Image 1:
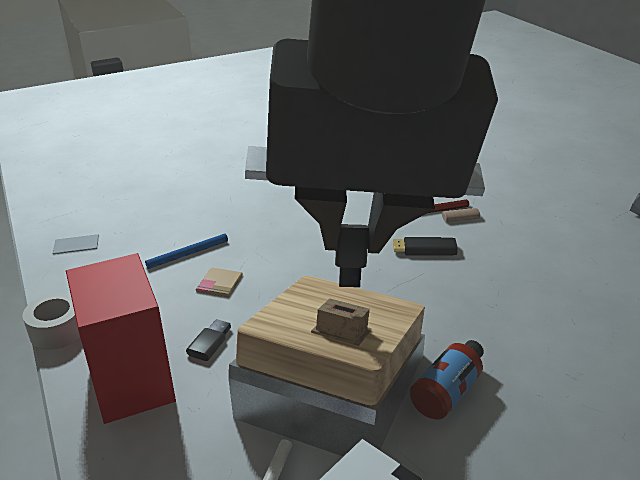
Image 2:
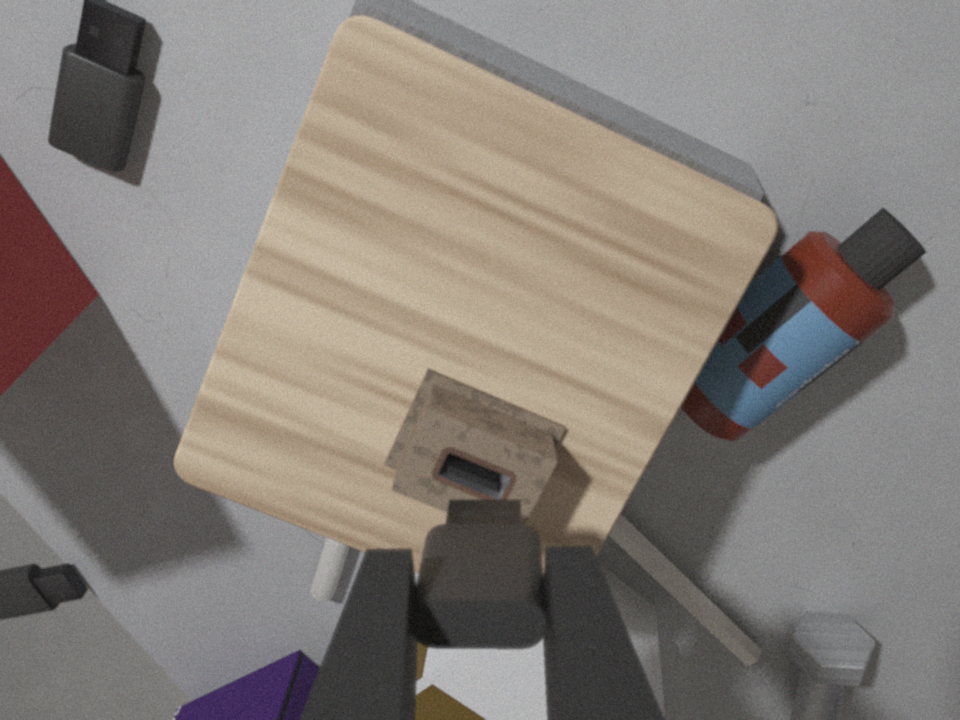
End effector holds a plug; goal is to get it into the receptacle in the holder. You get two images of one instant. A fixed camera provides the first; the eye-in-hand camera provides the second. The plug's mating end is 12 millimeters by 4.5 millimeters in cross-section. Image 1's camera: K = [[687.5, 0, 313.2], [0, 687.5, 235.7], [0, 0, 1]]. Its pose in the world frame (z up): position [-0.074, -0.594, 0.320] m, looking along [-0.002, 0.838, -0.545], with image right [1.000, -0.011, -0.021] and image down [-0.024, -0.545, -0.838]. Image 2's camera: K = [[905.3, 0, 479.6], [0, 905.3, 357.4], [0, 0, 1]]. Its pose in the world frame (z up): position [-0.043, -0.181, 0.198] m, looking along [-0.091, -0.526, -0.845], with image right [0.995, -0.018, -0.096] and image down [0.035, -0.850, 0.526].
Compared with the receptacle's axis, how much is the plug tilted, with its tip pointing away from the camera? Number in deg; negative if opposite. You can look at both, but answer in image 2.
4
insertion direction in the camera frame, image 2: [-0.01, -0.32, 0.95]
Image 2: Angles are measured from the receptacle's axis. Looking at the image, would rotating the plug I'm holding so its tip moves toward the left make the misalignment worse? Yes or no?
No
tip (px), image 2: (484, 511)
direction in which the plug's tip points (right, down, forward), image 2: [0.03, -0.26, 0.97]
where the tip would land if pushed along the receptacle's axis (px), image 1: (346, 308)
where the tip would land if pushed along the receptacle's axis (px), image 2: (483, 473)
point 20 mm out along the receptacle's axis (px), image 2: (474, 531)
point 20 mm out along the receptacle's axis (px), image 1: (347, 277)
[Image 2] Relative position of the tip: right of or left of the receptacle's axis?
right
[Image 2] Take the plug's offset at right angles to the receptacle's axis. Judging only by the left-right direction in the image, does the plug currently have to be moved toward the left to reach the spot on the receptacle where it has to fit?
Yes
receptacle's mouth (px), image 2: (474, 476)
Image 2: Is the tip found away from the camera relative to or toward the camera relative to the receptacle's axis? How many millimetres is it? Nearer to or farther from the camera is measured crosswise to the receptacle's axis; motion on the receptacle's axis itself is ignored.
toward, 0.6 mm
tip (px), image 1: (349, 285)
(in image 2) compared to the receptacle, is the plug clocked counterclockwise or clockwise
counterclockwise
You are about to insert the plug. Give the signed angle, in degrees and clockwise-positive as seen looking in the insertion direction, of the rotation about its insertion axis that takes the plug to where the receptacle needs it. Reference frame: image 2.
+25°
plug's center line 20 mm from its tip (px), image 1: (351, 252)
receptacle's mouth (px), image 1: (343, 309)
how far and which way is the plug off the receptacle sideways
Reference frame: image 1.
1.7 mm right
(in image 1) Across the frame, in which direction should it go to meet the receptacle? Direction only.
left
